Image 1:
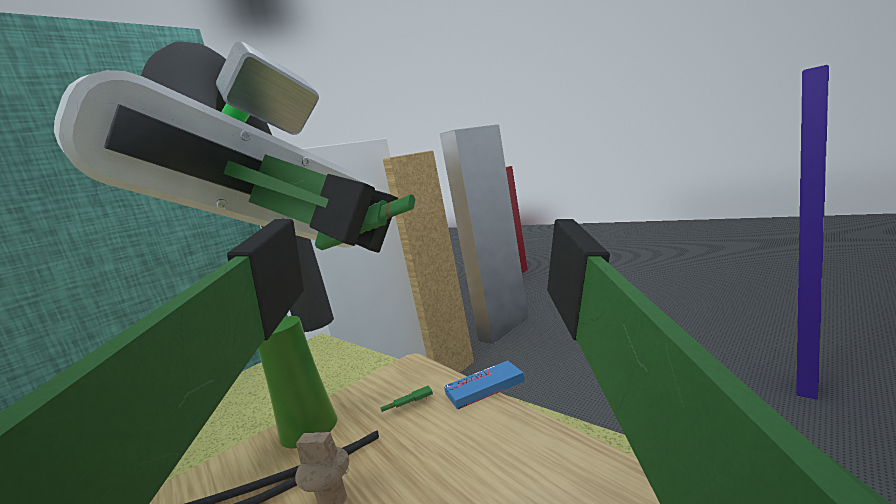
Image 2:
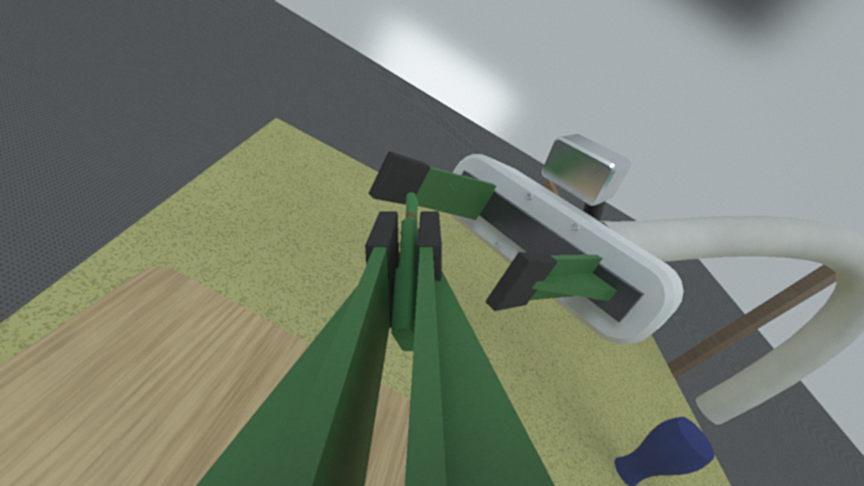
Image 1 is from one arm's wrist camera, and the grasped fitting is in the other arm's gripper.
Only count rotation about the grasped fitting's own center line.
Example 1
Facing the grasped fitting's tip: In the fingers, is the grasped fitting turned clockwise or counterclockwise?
Clockwise

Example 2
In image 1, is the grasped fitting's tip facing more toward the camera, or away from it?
Toward

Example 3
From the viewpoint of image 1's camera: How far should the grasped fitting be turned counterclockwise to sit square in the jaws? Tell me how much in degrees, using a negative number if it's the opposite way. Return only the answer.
+13
